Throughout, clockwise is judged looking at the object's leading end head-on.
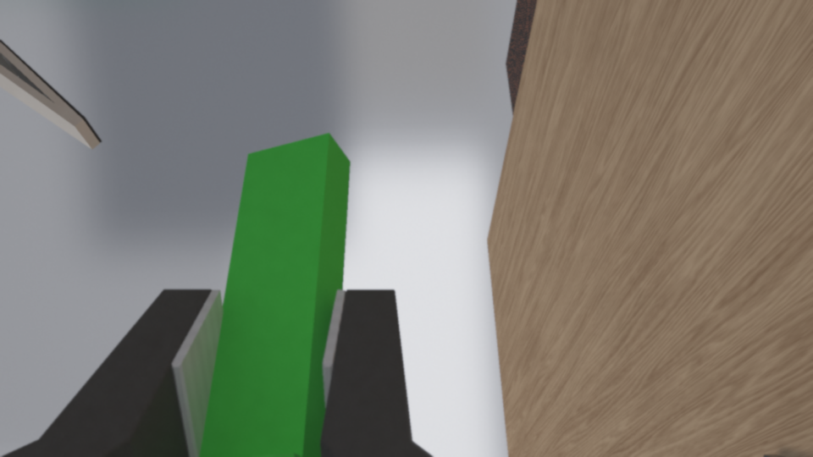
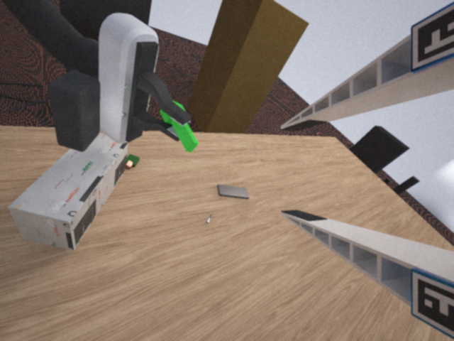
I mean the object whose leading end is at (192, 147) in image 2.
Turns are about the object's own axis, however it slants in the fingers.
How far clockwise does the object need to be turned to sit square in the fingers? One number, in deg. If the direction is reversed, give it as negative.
-20.8
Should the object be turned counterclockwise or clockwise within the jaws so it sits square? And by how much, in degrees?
counterclockwise, 20.8 deg
